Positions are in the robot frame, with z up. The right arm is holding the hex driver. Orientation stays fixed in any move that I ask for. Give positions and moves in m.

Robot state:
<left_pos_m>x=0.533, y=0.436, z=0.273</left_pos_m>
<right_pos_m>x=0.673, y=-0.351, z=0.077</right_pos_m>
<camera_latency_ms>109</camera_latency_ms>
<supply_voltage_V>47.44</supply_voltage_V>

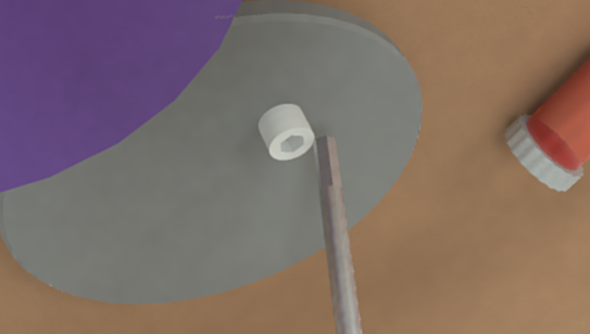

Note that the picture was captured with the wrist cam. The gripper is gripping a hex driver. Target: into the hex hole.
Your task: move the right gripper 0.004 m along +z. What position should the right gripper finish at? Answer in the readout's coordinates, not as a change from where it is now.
x=0.673, y=-0.351, z=0.081
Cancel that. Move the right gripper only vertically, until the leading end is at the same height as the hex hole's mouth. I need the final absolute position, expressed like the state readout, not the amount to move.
x=0.673, y=-0.351, z=0.075
